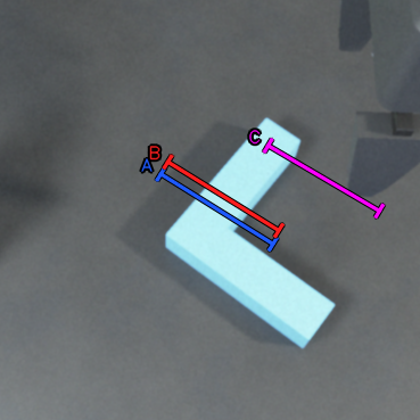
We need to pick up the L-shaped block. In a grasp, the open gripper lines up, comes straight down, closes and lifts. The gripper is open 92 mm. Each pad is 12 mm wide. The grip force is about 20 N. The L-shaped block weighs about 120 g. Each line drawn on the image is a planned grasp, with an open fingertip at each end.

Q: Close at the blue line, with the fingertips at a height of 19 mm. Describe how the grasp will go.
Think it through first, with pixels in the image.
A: Open fingertips: [160, 174] and [273, 244]
Way in: clear.
The fingers overlap it by 4 mm from their tips.
Width at the pads: 29 mm
Once gripped, the pads press on it head-on.
Weight: about 120 g
Center of mass: [246, 232], 24 mm horizontally from the middle of where it's gripped
The pads can hold that.
Answer: It's held firmly, and lifts cleanly.
